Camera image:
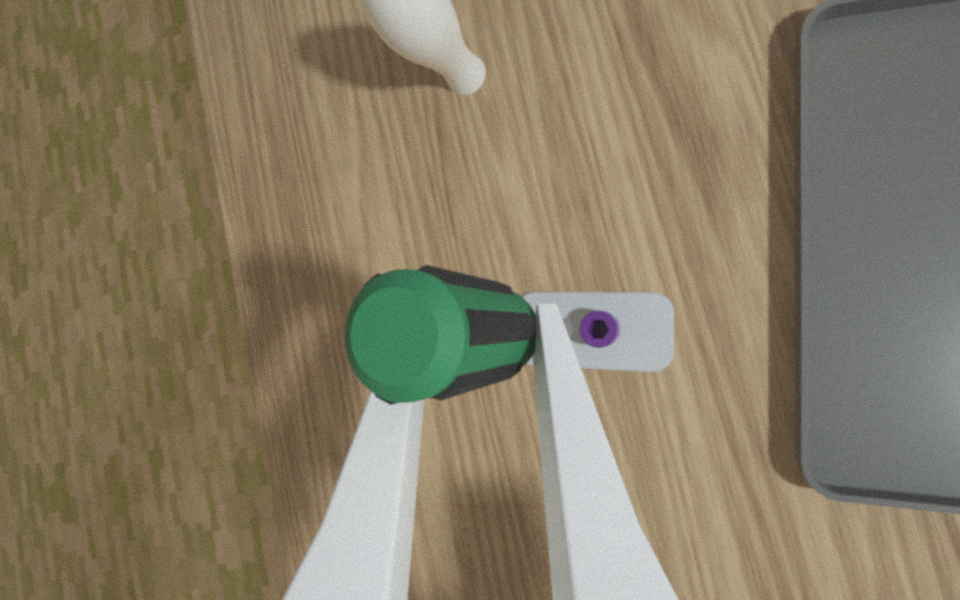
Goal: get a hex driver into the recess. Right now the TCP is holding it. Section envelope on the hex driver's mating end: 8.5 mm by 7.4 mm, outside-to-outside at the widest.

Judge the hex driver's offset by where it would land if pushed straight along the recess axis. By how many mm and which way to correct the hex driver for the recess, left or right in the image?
7 mm right
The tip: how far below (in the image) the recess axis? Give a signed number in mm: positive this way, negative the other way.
-1
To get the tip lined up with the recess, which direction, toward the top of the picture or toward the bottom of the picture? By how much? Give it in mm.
down, 1 mm
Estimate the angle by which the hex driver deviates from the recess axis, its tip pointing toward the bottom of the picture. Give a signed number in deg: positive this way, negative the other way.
0
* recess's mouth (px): [598, 329]
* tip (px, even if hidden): [563, 329]
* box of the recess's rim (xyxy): [587, 319, 608, 339]
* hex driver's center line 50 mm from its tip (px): [528, 330]
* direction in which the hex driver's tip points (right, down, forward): [0.33, 0.04, 0.94]
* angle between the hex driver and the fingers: 49°
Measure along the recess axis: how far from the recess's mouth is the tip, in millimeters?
Unclear when looking along the axis: probably 24 to 49 mm. A side view would settle it.
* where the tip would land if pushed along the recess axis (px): [580, 327]
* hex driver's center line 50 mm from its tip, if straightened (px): [527, 331]
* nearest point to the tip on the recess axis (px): [583, 330]
